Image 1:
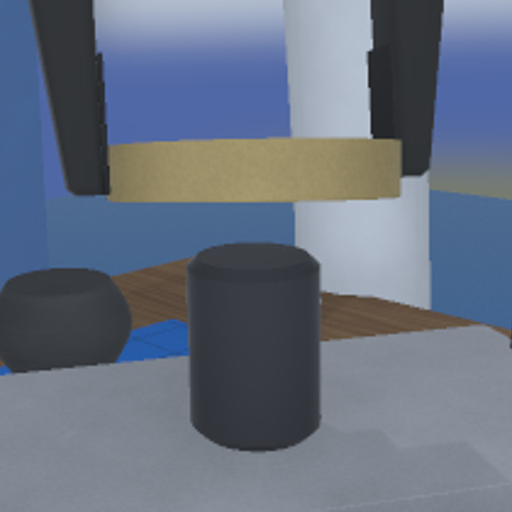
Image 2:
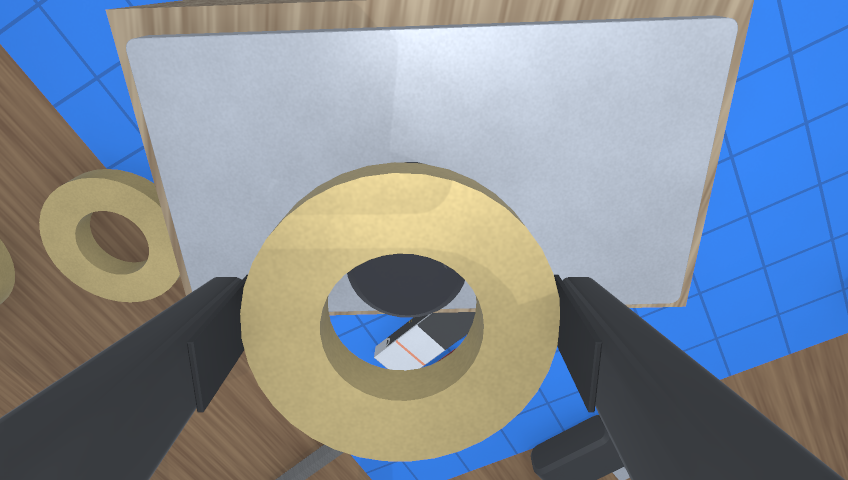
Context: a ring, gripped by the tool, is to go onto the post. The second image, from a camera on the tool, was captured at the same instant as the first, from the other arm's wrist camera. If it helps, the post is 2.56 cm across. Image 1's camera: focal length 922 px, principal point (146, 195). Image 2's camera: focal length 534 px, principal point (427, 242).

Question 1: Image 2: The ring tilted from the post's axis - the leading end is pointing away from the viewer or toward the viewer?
Away

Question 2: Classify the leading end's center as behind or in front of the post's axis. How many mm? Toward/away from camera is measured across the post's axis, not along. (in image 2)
0.8 mm behind
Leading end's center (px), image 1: (251, 198)
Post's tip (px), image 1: (252, 255)
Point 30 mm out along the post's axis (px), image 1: (250, 98)
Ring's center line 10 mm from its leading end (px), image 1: (250, 145)
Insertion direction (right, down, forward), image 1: [0.04, 0.98, 0.18]
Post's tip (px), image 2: (406, 272)
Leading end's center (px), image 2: (402, 305)
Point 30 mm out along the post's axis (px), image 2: (398, 368)
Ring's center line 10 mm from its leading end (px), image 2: (402, 330)
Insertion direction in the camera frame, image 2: [0.00, -0.45, 0.89]
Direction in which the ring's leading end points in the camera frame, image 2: [-0.04, -0.31, 0.95]
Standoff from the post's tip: 11.2 mm
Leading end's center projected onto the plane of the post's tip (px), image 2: (405, 275)
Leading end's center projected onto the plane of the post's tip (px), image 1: (252, 256)
